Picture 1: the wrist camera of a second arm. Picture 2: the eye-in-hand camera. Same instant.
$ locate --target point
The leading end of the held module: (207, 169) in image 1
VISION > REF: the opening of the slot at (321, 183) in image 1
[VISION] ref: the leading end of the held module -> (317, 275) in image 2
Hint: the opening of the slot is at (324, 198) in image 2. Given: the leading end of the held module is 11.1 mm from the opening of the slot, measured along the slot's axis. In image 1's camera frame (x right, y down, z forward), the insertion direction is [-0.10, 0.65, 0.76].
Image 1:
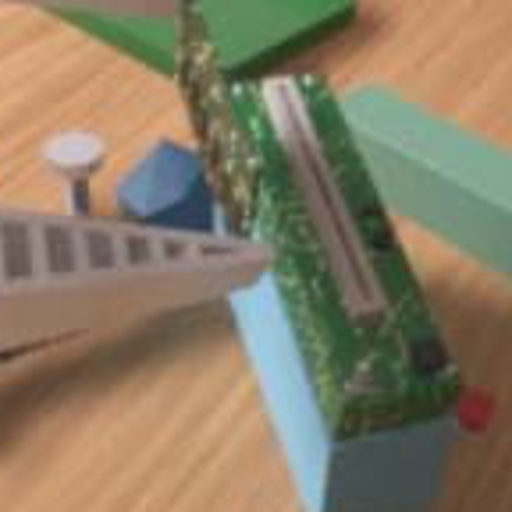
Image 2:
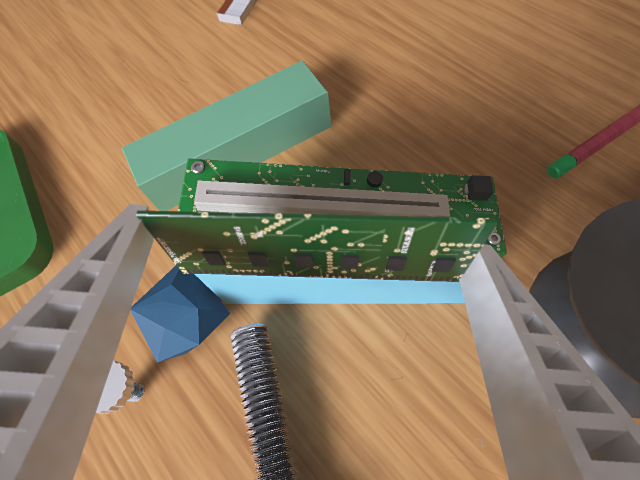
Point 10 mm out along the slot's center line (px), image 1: (325, 161)
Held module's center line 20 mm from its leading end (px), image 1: (212, 116)
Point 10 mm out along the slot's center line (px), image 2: (326, 184)
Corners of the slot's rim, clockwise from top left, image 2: (211, 189), (434, 202), (434, 206), (210, 194)
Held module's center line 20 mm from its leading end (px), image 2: (315, 248)
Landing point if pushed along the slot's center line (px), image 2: (315, 286)
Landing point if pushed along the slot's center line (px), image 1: (205, 193)
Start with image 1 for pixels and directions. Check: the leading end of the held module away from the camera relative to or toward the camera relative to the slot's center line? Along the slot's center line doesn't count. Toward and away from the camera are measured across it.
Toward
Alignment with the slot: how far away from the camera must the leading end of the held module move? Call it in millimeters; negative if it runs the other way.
11
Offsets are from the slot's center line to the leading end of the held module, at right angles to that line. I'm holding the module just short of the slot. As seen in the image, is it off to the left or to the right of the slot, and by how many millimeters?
To the left, 35 mm
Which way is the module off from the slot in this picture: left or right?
left
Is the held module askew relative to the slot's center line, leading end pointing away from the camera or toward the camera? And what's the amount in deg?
7° toward
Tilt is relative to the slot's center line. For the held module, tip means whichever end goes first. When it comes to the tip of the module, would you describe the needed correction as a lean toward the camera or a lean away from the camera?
Away
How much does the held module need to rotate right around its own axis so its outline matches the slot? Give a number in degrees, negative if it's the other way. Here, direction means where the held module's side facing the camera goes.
2
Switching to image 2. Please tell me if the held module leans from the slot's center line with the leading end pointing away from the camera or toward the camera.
Toward
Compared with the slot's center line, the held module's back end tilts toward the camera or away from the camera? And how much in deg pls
2° away
